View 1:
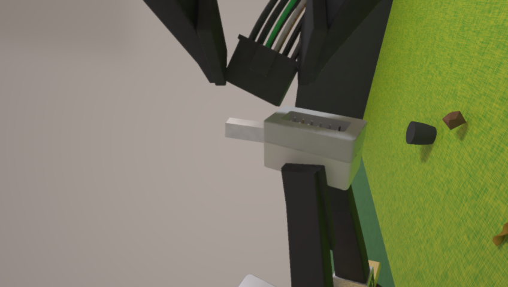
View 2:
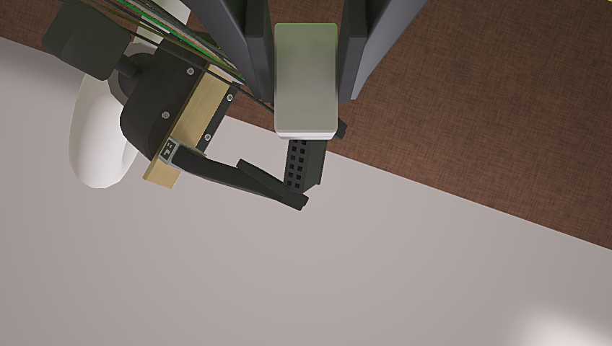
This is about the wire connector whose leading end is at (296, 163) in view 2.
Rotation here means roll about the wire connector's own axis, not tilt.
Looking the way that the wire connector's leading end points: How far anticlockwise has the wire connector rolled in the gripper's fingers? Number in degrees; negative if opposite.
-12.3
